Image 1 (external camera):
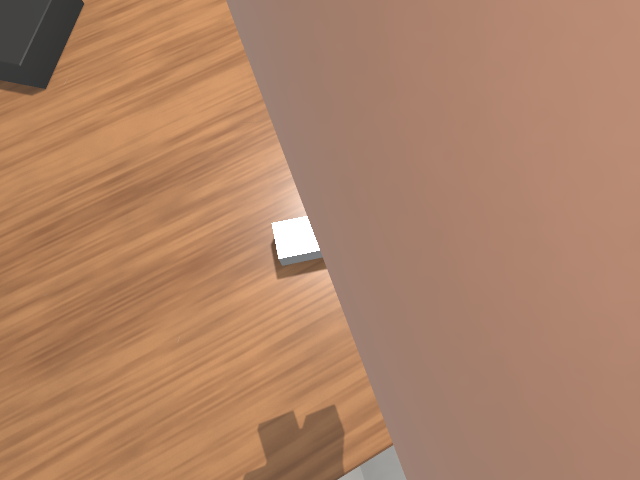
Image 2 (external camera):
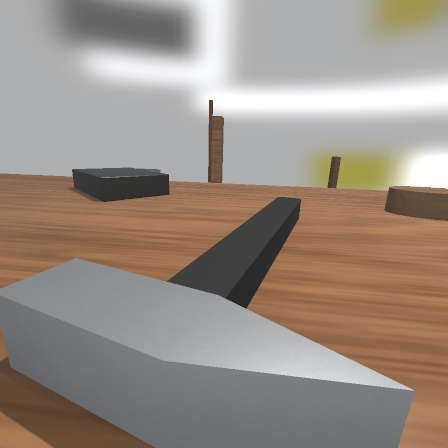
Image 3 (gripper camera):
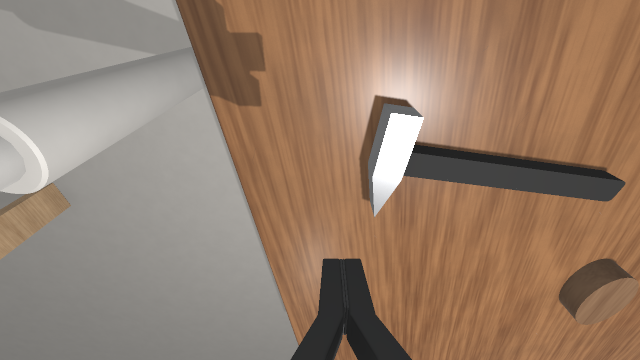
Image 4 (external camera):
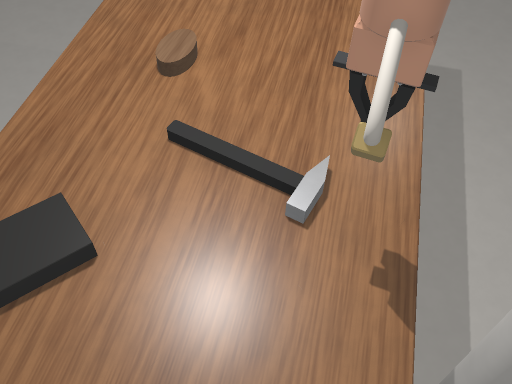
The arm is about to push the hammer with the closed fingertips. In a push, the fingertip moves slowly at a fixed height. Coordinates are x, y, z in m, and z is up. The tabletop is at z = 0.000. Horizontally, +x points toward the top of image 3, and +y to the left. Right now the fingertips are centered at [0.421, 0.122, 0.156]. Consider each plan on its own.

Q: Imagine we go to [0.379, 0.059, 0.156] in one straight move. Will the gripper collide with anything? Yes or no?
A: No

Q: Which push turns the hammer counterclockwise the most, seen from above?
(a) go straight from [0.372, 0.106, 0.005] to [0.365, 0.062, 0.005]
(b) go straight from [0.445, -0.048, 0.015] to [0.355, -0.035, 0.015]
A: (a)

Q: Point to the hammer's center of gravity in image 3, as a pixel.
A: [403, 157]

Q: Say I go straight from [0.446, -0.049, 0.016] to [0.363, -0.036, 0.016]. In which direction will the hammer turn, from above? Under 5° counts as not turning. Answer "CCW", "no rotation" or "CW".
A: CW

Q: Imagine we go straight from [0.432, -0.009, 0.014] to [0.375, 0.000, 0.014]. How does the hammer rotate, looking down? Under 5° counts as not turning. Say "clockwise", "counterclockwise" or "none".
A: clockwise

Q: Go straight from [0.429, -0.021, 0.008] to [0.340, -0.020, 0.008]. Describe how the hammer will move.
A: It slides, and turns clockwise by about 40° (seen from above).
